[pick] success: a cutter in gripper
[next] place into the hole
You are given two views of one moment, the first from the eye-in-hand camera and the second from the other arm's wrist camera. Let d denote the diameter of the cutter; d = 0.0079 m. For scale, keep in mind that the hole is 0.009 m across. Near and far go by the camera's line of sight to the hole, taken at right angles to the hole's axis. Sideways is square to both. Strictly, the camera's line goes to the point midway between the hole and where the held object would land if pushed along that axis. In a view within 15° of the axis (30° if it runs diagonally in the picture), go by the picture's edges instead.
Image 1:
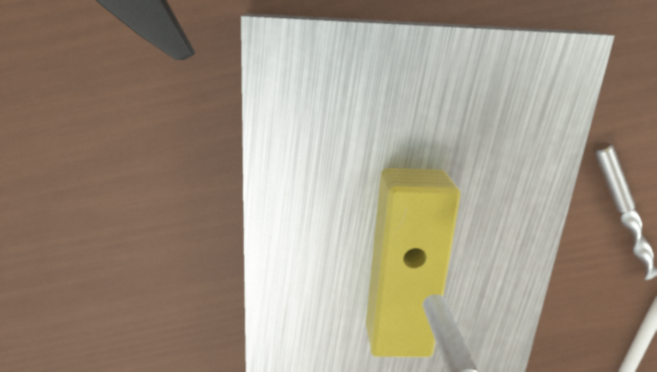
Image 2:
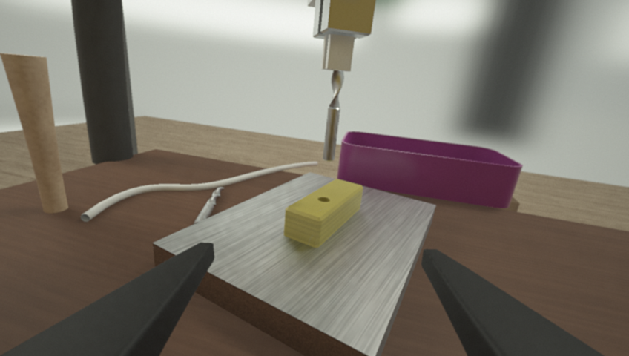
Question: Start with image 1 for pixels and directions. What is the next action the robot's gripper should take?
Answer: Shift the cutter 0.5 mm farther from the camera. Then guide it straight in.
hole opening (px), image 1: (414, 258)
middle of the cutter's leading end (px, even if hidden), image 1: (433, 302)
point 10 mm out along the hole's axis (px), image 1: (420, 272)
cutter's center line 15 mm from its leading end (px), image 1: (446, 333)
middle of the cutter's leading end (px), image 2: (328, 160)
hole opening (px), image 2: (324, 199)
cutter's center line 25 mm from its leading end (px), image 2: (332, 122)
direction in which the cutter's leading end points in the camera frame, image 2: [-0.09, 0.94, 0.32]
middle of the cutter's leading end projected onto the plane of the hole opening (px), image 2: (323, 199)
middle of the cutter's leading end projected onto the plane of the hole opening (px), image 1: (414, 257)
